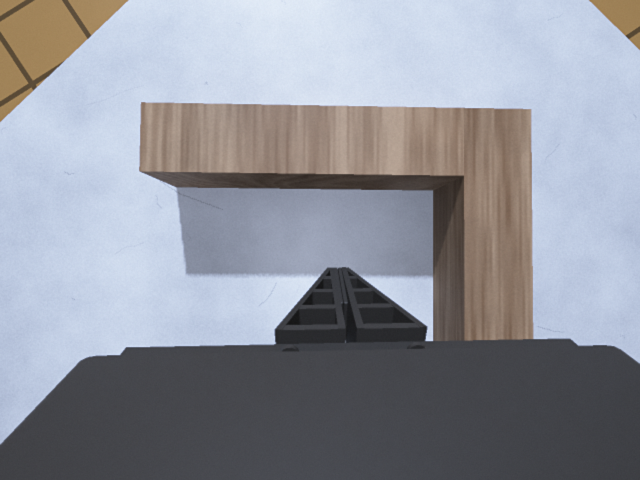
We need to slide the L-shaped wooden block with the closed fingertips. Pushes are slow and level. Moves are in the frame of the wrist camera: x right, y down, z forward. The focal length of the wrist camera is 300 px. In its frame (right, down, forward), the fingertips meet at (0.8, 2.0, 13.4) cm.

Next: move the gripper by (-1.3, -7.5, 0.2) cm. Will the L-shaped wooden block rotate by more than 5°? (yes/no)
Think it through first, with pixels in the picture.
The push goes from (337, 283) to (307, 116).
In the picture, it goes mostly up.
The center of mass is at (396, 222).
The push's line passes left of the center of mass.
Pushing up, left of the center of mass, turns it clockwise.
Answer: yes
